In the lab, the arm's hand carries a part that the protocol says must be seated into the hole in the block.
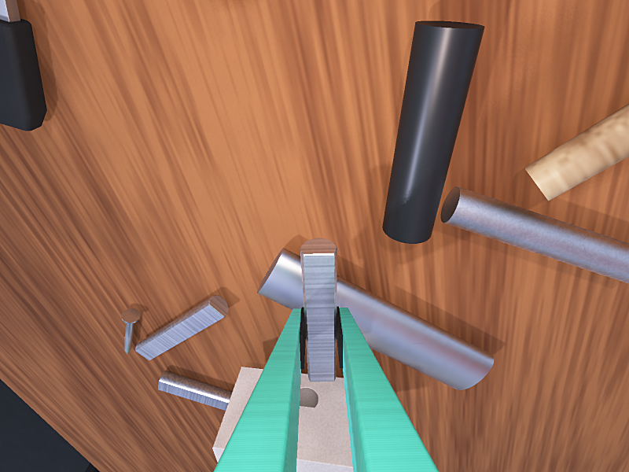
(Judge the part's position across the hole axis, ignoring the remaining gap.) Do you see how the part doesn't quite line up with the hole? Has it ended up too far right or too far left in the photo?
It's ended up too far right.

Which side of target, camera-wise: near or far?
Near.

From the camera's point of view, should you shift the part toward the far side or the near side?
The far side

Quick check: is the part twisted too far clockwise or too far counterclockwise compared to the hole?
counterclockwise

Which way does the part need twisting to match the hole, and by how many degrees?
Clockwise, 9°
